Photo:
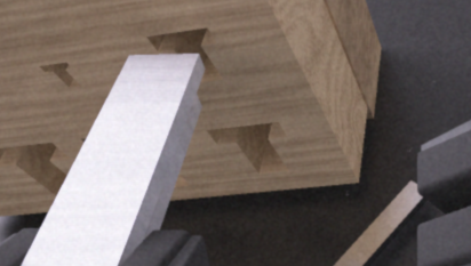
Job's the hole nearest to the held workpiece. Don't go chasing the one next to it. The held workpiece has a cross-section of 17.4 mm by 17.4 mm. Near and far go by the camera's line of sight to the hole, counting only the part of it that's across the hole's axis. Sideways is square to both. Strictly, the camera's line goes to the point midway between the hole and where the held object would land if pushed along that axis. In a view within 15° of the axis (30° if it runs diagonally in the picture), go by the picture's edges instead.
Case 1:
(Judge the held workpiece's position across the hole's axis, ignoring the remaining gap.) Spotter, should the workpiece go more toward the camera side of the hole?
No

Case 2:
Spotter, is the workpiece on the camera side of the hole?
Yes

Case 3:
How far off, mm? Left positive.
1.9 mm

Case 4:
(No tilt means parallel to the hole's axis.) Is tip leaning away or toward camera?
away

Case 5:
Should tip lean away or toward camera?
toward

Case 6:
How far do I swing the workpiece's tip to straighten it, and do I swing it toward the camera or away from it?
6°, toward the camera

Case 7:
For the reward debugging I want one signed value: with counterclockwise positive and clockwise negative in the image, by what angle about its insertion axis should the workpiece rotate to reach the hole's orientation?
10°

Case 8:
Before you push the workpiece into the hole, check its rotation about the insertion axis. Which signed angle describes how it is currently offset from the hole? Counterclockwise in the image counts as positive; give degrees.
-10°

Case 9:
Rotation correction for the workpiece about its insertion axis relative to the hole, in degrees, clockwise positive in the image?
-10
